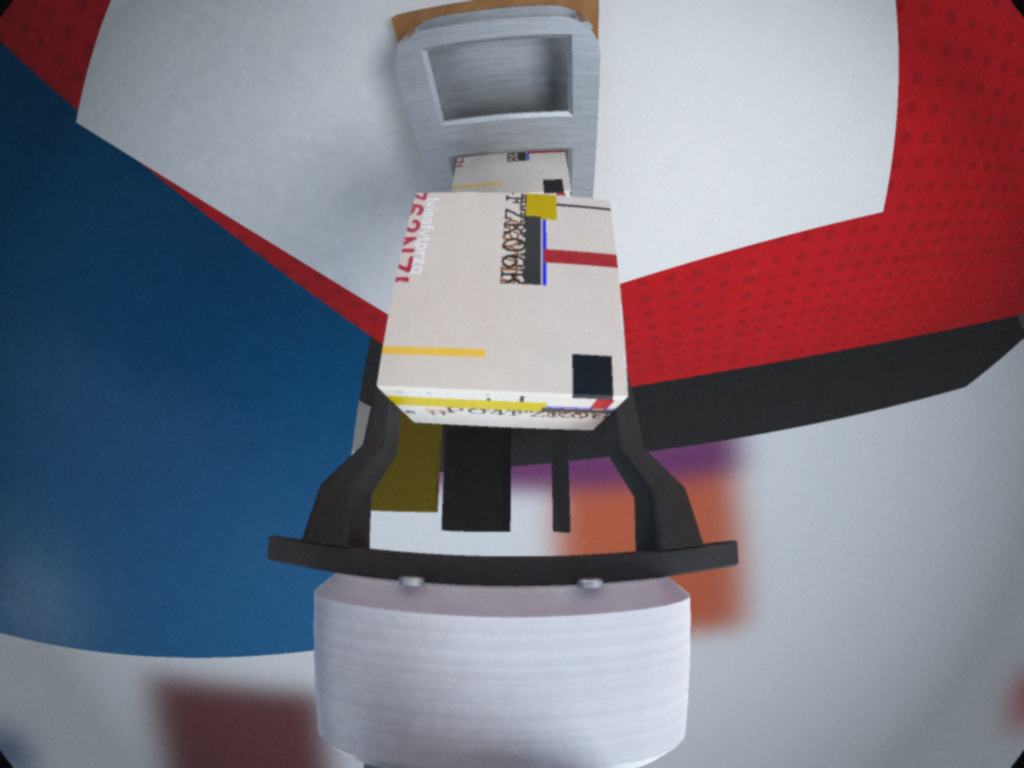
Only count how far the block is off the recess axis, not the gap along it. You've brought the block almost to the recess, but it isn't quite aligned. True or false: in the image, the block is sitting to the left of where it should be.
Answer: False

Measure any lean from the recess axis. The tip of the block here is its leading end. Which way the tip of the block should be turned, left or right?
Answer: It should be turned to the left.

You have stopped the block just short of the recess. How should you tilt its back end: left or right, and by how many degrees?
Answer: Right, 2°

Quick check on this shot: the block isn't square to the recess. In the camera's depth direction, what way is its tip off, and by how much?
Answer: Toward the camera, 6°

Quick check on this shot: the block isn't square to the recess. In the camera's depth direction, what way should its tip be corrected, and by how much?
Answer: Away from the camera, 6°

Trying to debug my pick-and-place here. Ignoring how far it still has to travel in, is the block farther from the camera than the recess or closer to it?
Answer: Farther

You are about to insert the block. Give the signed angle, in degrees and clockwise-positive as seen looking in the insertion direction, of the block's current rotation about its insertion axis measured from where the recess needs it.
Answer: +6°

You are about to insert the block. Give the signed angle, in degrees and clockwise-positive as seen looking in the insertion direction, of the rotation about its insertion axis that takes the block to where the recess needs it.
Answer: -6°

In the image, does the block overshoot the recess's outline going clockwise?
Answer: Yes.
